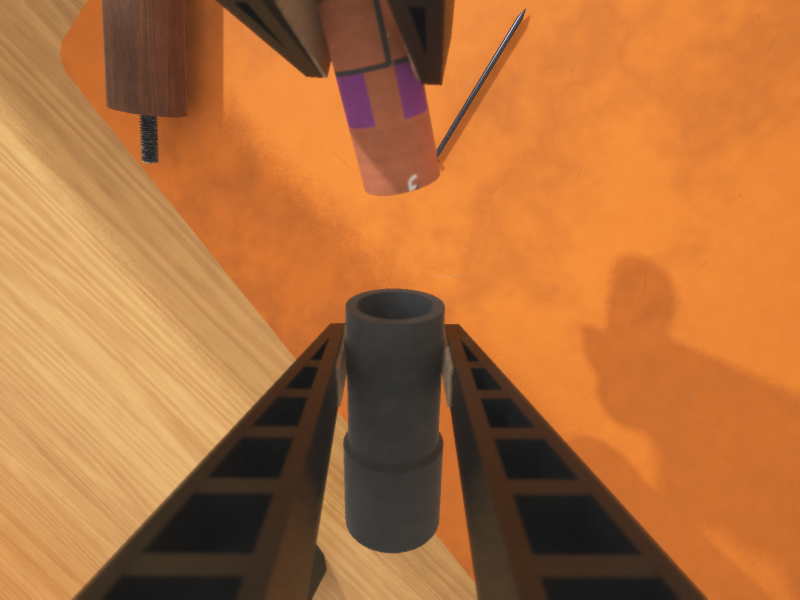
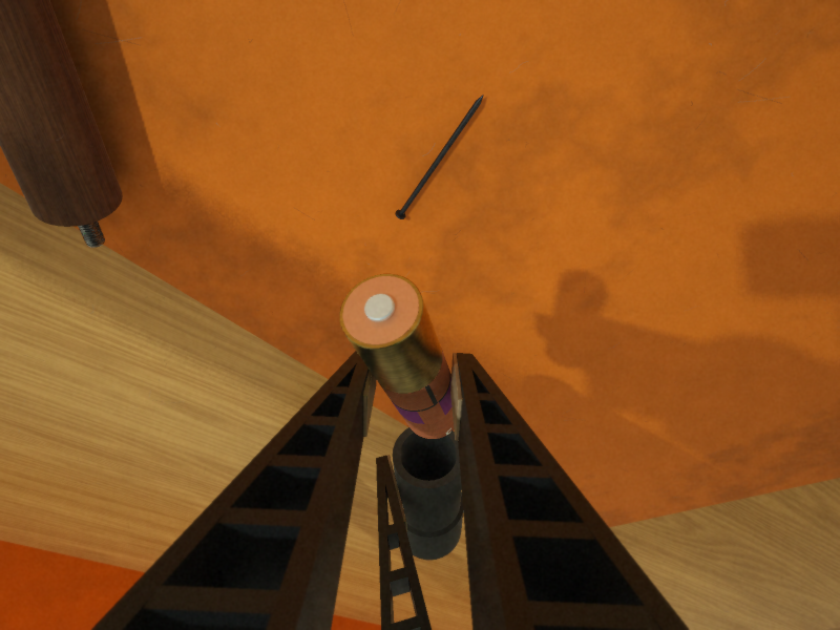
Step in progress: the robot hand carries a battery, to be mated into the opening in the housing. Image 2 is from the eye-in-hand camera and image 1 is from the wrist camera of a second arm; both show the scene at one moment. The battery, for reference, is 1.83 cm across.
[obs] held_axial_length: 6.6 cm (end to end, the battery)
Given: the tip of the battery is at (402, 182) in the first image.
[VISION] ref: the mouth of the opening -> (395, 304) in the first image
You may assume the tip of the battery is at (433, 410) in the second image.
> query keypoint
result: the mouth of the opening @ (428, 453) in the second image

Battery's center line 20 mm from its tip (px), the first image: (383, 94)
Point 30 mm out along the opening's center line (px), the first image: (396, 188)
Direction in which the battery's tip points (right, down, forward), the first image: [0.21, 0.85, 0.49]
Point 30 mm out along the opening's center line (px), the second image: (427, 408)
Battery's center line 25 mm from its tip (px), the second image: (418, 380)
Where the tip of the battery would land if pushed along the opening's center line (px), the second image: (433, 458)
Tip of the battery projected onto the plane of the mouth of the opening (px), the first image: (400, 307)
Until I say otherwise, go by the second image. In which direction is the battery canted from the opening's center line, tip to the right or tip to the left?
Right
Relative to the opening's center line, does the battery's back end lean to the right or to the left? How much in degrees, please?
10° left
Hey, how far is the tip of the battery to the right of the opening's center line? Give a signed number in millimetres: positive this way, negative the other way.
1.9
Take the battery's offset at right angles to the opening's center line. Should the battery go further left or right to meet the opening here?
left
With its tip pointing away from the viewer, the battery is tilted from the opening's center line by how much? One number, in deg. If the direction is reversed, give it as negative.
13
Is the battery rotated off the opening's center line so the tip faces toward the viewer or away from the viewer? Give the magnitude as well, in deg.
13° away
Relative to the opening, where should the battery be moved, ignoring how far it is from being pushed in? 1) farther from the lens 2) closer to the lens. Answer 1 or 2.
1
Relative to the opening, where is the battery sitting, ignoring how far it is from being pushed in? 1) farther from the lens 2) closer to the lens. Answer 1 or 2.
2
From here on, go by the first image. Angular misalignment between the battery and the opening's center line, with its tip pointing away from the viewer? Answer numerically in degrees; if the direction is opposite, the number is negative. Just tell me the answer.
10
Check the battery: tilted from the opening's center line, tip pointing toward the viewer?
No
